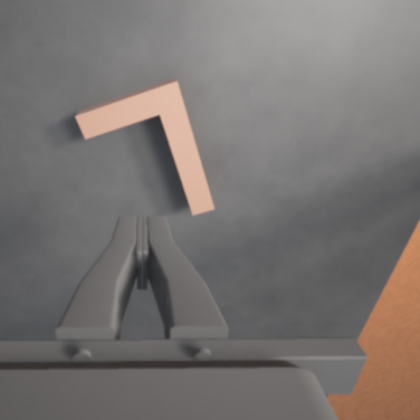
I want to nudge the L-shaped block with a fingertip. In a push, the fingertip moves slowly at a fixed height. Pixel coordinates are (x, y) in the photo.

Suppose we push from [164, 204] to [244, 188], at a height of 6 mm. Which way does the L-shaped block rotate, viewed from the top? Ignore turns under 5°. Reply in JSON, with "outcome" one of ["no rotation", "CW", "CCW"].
{"outcome": "CCW"}
